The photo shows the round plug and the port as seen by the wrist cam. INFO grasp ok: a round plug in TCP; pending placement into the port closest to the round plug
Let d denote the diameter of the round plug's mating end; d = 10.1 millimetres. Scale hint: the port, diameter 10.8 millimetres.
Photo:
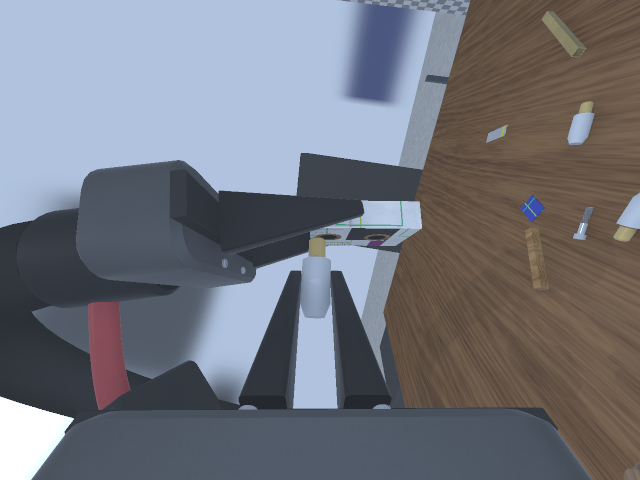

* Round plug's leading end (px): x=317, y=239
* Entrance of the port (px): x=328, y=237
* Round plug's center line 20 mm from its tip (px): x=316, y=271
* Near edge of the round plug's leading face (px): x=317, y=236
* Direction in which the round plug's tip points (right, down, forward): [0.03, -0.92, 0.40]
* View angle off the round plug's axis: 66°
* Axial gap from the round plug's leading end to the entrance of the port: 2.6 mm
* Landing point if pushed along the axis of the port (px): x=317, y=234
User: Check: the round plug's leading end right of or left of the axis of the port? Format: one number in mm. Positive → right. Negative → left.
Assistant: -6.8
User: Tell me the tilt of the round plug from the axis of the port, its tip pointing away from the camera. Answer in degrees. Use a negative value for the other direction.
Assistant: 10
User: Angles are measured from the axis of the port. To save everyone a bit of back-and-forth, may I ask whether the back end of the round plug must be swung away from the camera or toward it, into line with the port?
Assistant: Away
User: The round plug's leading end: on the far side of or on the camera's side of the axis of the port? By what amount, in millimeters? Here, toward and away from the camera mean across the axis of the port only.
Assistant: Can't tell exactly from this view: probably between 7.0 mm to the camera's side and 4.0 mm to the far side. A closer look or another angle would help.
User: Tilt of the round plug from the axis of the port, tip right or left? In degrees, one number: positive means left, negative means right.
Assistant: -1
